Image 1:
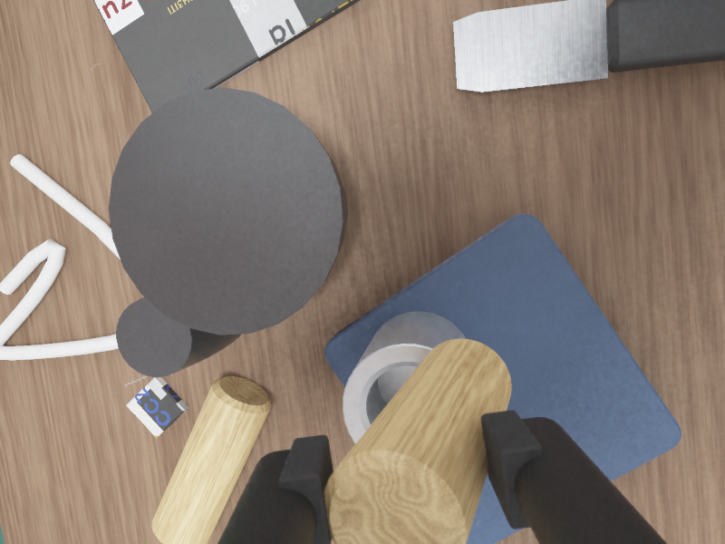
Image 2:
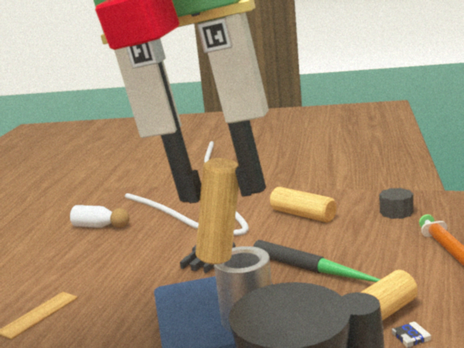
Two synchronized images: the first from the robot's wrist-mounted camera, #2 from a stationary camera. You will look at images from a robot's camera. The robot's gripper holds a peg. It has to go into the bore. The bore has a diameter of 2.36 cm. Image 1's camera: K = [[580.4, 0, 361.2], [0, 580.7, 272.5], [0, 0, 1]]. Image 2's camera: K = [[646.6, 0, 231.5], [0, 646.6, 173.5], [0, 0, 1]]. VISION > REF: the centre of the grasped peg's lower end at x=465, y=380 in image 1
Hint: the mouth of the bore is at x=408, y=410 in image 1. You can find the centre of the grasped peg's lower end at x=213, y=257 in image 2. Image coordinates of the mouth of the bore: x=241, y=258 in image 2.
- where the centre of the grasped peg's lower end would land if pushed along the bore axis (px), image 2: x=214, y=263
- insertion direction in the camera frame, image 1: [0.16, -0.13, 0.98]
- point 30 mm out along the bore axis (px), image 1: x=397, y=459
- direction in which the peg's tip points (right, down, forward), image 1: [0.35, -0.17, 0.92]
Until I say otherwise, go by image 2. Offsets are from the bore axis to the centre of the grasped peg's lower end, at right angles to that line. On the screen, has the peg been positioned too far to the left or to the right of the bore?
It has been positioned too far to the left.
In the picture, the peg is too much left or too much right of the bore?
Too much left
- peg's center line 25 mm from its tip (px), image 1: x=444, y=420
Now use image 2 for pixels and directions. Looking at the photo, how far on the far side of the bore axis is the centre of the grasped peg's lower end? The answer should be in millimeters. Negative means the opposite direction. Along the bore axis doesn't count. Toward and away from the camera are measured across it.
-2.5
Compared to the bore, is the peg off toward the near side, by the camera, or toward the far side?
Toward the near side, 2.5 mm.
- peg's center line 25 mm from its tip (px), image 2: x=216, y=222
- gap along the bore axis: 4.8 mm
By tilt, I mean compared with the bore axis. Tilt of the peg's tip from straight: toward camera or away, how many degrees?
Away, 2°
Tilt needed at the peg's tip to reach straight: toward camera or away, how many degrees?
Toward, 2°
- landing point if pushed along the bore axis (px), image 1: x=465, y=374
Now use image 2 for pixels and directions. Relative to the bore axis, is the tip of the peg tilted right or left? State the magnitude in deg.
11° left
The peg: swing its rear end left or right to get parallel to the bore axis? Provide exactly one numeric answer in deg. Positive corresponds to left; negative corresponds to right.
+11
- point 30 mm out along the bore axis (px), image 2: x=236, y=216
